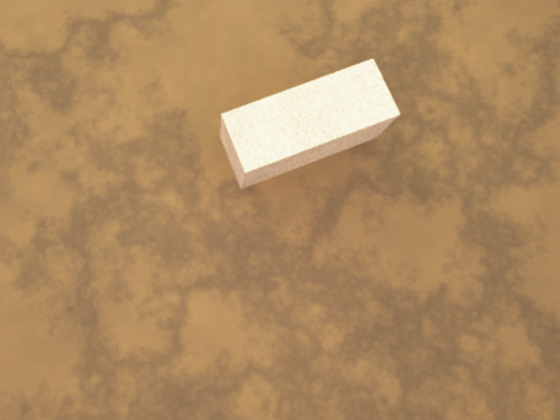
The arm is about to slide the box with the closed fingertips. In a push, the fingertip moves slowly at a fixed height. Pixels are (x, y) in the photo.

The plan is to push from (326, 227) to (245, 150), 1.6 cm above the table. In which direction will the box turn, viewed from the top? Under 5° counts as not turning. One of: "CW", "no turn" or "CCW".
CW
